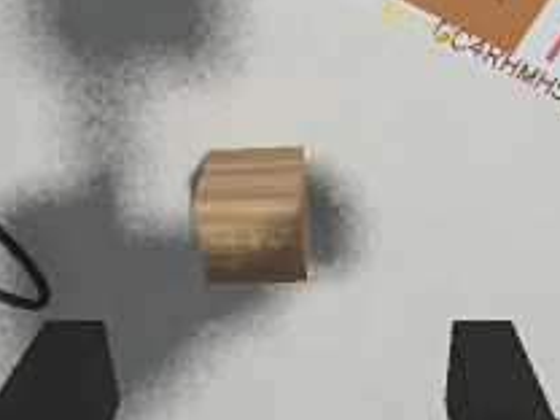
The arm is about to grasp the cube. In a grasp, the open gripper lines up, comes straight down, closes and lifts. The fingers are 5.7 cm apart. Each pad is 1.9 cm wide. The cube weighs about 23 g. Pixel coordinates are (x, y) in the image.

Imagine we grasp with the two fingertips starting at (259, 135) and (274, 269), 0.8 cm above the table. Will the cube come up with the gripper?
Yes.
